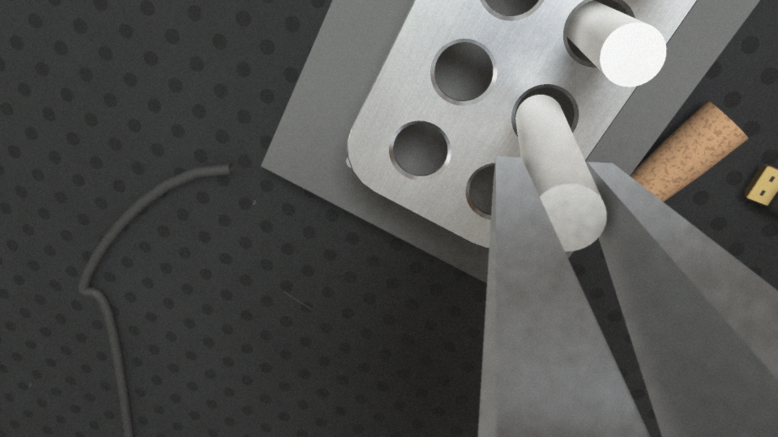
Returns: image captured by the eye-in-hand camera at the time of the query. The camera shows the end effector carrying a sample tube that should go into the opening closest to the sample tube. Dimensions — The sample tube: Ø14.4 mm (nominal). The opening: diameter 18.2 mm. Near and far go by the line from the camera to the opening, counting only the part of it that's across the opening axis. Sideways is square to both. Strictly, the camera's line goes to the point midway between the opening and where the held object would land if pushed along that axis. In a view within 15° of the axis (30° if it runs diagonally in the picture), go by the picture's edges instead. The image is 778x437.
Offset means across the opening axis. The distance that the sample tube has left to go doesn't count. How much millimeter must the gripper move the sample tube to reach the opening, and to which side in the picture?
1.7 mm to the right
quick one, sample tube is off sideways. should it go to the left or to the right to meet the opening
to the right
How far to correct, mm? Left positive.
-1.7 mm
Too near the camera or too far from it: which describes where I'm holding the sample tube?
Too near the camera.
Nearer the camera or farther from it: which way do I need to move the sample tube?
Farther from it.
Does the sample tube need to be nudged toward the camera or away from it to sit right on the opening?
Away from it
